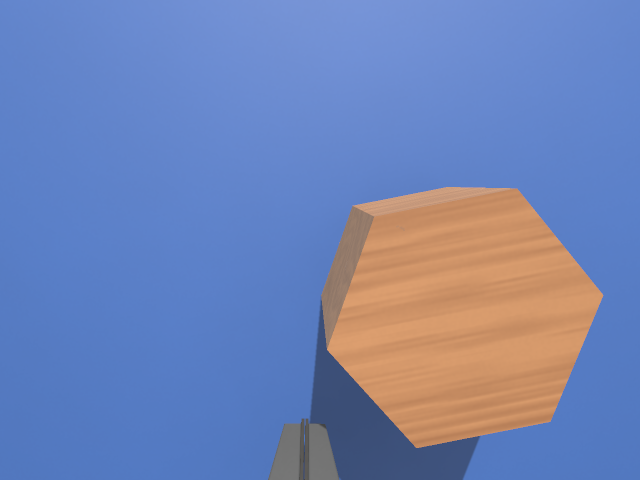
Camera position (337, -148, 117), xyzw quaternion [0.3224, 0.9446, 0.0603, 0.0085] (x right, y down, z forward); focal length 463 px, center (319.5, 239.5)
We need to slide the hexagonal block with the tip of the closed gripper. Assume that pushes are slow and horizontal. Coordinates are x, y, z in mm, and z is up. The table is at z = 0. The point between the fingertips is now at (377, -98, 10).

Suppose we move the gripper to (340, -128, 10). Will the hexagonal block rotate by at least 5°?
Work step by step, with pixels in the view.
The push goes from (304, 444) to (350, 261).
In the view, it goes mostly up.
The center of mass is at (434, 295). Projected to the push's height, it's at (423, 285).
The push's line passes left of the center of mass.
Pushing up, left of the center of mass, turns it clockwise.
Answer: Yes.
